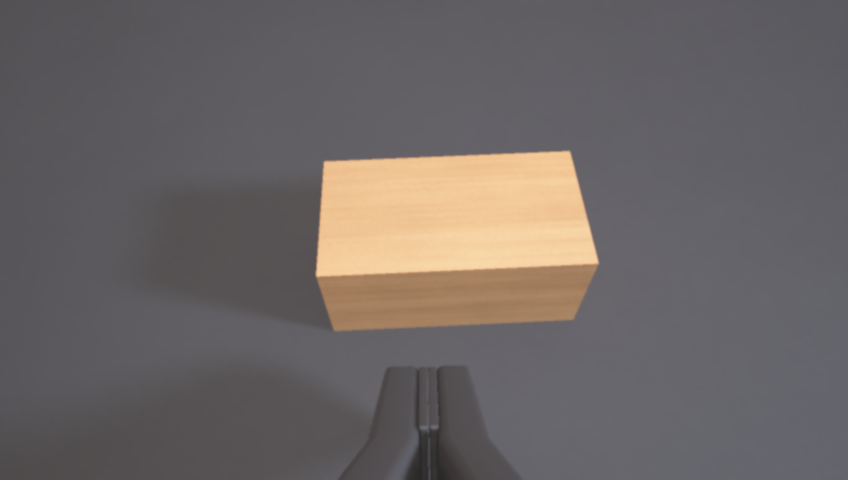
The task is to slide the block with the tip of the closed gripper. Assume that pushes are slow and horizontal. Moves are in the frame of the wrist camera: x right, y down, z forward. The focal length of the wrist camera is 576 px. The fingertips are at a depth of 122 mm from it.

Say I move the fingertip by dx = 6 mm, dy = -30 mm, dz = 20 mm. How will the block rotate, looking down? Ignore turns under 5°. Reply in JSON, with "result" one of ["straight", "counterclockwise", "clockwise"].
{"result": "straight"}
